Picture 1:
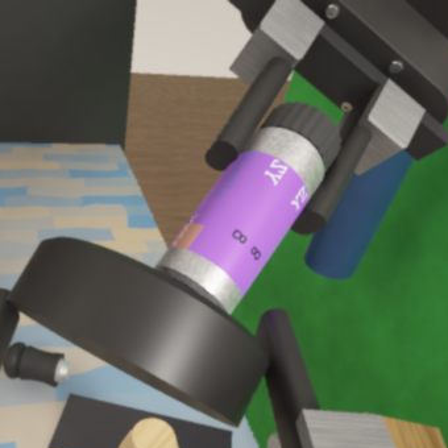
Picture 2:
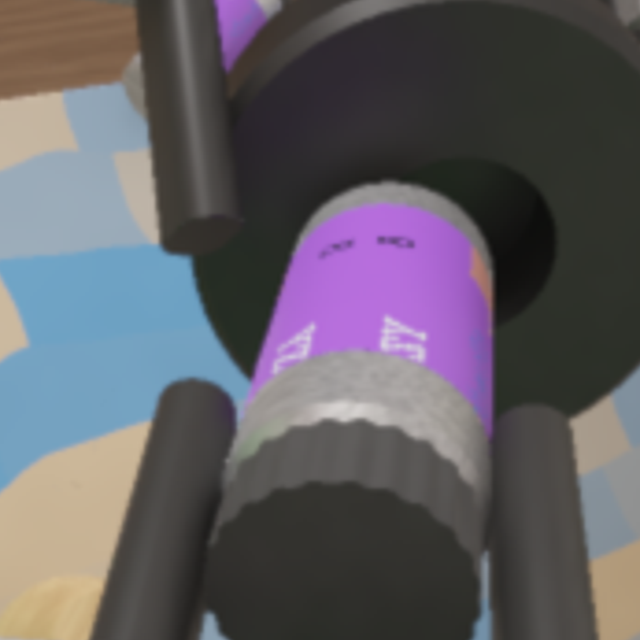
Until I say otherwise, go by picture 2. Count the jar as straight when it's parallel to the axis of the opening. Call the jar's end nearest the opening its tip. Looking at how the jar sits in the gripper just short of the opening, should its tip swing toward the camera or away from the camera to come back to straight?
Its tip should swing 2° toward the camera.
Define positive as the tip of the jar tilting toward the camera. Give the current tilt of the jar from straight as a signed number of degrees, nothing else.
-2
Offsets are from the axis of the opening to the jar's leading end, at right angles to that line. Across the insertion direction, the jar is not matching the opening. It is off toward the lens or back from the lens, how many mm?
Toward the lens, 2.6 mm.
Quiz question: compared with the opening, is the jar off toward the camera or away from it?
Toward it
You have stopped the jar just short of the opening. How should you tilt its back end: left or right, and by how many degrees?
Right, 7°
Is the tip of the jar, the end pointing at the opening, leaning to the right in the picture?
Yes
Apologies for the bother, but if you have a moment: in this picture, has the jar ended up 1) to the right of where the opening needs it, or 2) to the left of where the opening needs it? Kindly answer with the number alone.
2
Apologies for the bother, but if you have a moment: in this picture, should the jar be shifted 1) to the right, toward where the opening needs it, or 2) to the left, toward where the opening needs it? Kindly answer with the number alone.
1
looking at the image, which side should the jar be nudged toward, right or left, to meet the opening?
right
